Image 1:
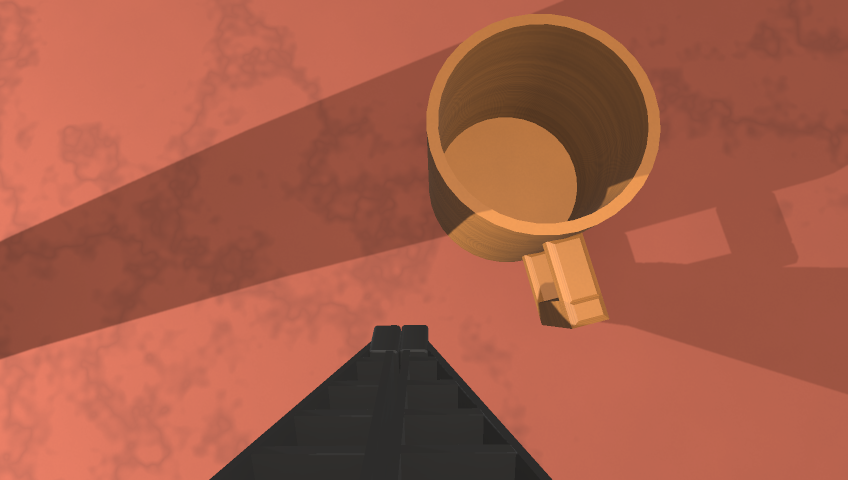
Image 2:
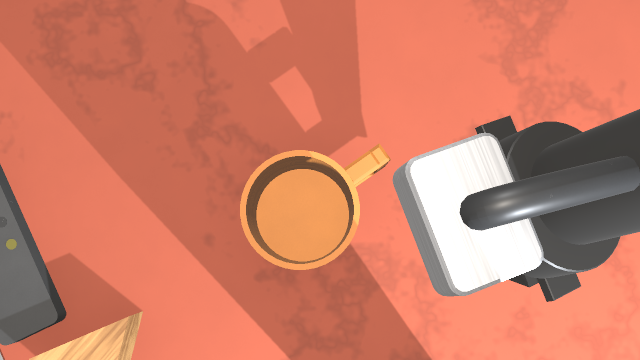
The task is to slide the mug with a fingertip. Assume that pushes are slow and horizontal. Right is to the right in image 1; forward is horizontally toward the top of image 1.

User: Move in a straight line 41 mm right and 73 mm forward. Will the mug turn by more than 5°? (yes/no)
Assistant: yes

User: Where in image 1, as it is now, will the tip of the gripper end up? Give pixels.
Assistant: [526, 125]

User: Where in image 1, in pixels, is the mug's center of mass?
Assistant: [522, 179]

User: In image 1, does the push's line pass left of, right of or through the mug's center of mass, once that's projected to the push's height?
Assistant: Left of it

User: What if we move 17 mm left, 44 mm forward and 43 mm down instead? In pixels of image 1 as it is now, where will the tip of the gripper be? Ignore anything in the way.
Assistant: [367, 233]

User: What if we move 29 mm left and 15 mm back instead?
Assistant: [305, 404]
